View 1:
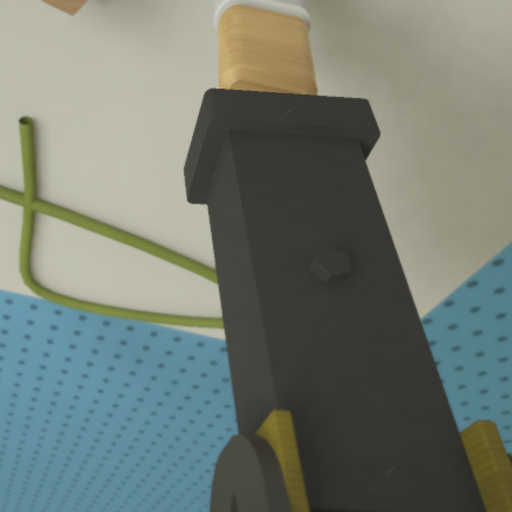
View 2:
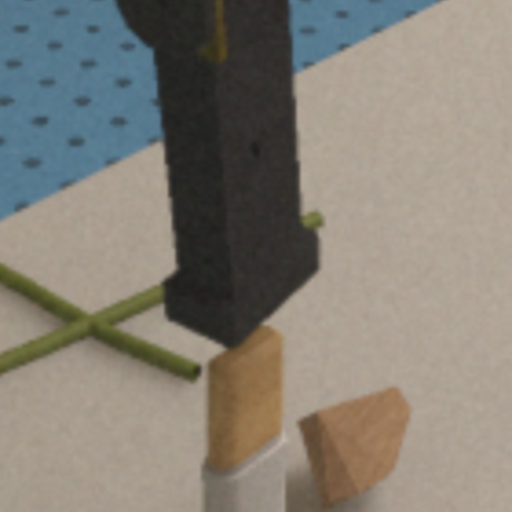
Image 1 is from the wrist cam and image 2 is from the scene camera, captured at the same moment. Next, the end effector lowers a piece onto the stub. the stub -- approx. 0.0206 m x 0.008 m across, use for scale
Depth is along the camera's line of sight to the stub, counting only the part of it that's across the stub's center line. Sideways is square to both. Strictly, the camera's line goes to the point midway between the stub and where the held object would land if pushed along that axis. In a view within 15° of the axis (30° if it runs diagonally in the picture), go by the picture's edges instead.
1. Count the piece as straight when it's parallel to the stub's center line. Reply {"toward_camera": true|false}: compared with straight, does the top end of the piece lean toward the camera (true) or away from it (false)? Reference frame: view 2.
{"toward_camera": true}
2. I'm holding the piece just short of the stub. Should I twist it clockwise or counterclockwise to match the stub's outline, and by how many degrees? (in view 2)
Clockwise, 5 degrees.
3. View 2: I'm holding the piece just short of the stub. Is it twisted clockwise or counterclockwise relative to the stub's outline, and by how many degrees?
Counterclockwise, 5 degrees.
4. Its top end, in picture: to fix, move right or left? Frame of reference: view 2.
right
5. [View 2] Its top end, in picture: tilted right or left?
left
